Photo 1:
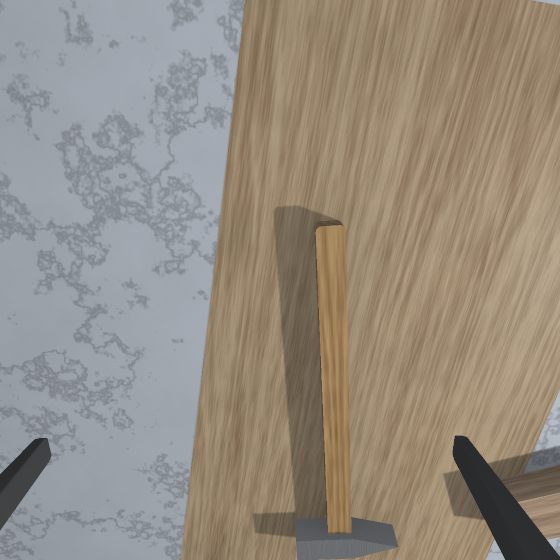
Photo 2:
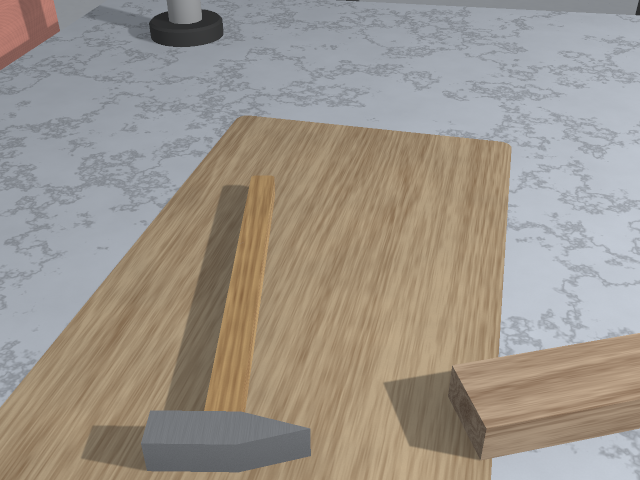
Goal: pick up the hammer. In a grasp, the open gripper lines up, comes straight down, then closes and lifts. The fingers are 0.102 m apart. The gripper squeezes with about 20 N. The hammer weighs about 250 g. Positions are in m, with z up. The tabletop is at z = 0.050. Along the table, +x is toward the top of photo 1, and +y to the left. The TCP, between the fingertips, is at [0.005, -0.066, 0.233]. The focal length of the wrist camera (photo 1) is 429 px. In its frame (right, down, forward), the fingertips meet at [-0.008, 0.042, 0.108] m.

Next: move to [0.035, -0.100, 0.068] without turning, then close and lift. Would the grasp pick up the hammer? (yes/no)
no

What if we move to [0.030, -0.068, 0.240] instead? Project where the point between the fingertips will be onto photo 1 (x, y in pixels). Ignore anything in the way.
[252, 378]

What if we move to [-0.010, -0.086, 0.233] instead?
[326, 494]

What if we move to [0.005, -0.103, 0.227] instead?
[391, 432]
